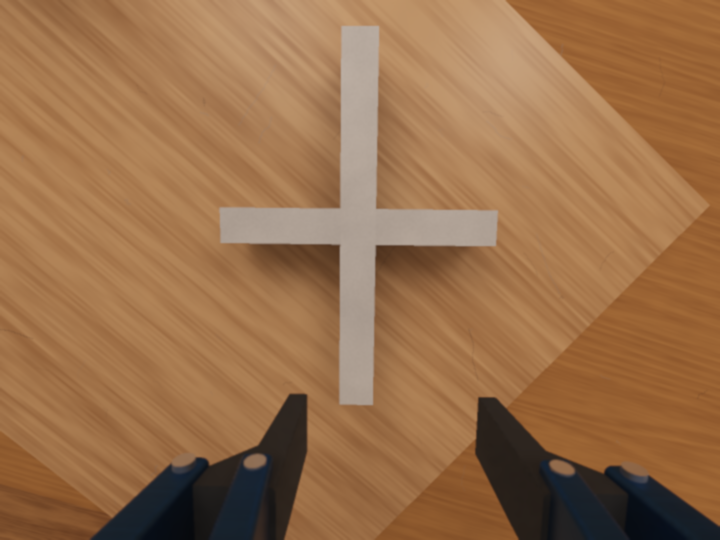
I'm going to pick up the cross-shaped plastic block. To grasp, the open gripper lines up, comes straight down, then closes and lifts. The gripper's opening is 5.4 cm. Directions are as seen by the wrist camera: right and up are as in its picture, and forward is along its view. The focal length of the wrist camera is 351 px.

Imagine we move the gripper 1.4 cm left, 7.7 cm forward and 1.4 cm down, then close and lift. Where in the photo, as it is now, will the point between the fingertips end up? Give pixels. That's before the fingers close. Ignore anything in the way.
(352, 388)

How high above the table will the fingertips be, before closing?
0.6 cm

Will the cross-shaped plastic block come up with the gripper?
Yes

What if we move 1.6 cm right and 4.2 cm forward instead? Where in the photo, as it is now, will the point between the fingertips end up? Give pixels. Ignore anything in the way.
(418, 382)

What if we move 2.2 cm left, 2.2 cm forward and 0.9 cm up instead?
(329, 375)

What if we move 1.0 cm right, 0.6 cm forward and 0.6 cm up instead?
(420, 399)

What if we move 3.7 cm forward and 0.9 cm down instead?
(384, 407)

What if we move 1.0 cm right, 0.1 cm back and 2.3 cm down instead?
(423, 497)

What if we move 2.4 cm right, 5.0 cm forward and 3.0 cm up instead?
(434, 311)

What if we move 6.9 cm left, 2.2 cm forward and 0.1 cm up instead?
(207, 397)

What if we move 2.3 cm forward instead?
(386, 398)
